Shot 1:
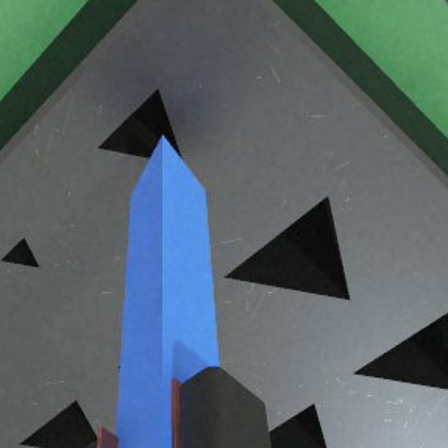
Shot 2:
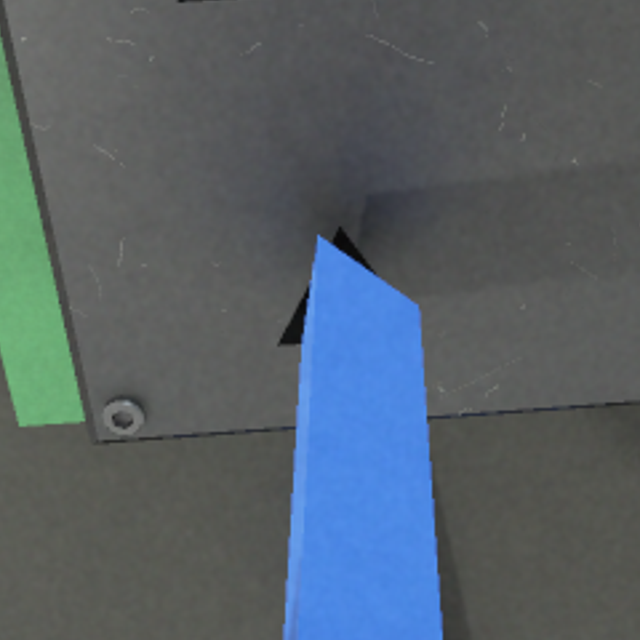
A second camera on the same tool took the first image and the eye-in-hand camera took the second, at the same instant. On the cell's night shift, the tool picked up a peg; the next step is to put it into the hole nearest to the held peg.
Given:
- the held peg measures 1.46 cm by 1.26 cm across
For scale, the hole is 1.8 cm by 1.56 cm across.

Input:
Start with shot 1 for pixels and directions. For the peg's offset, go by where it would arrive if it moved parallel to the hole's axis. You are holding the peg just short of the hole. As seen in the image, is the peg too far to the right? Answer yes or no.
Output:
Yes

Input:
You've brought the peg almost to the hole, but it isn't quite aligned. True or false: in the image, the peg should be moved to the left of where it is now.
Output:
True

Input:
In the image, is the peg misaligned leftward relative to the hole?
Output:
No

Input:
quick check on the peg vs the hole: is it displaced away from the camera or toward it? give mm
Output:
away from the camera, 4 mm

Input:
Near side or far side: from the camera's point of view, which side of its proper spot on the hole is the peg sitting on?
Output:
Far side

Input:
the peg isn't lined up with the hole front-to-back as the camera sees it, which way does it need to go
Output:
forward, toward the camera

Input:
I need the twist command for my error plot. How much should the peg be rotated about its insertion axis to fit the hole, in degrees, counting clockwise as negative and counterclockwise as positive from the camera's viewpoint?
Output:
-18°

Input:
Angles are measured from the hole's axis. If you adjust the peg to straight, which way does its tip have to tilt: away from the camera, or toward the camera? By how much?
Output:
Toward the camera, 3 degrees
